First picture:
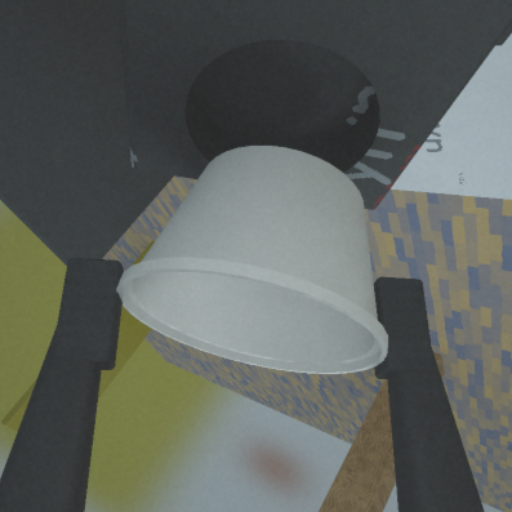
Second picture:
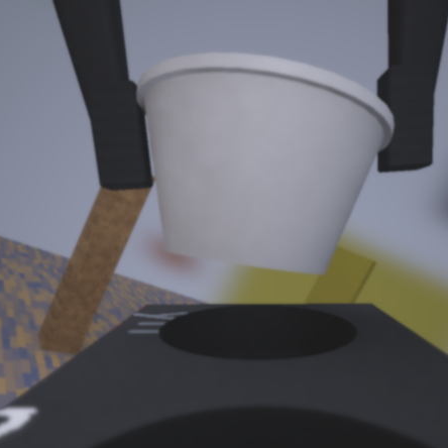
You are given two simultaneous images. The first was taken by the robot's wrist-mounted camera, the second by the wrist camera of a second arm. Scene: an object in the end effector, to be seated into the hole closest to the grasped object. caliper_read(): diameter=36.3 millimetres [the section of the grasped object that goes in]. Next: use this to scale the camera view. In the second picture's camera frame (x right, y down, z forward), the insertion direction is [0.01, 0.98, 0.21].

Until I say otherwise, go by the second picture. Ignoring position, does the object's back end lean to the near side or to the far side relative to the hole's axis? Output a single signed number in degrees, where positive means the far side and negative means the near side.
4
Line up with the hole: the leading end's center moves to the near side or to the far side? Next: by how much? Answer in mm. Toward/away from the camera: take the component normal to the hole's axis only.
near side, 8.7 mm
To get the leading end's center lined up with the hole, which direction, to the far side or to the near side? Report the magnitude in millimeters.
near side, 8.7 mm
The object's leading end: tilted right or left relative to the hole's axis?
left
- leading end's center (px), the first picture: [281, 202]
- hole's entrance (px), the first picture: [281, 127]
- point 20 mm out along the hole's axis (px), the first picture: [276, 205]
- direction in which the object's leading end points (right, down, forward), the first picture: [0.22, -0.92, 0.34]
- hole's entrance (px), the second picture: [257, 325]
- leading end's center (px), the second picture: [245, 262]
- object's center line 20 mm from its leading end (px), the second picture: [258, 172]
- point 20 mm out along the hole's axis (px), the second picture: [257, 230]
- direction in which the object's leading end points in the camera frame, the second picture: [-0.14, 0.98, 0.14]
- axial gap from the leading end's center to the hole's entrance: 12.7 mm
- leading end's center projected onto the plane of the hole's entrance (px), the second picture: [246, 315]
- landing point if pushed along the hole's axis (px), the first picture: [284, 156]
